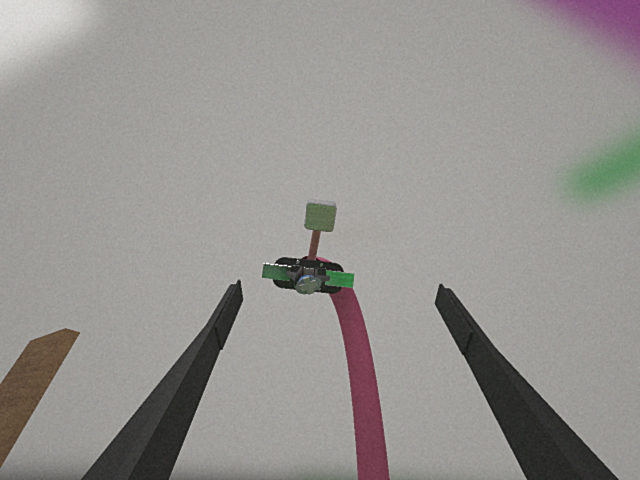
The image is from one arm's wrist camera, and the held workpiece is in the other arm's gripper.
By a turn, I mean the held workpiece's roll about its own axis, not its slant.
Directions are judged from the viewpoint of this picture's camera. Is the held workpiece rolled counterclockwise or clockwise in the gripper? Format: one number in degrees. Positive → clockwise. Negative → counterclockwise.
-25.0

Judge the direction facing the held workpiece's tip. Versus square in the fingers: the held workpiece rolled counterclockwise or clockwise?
Counterclockwise
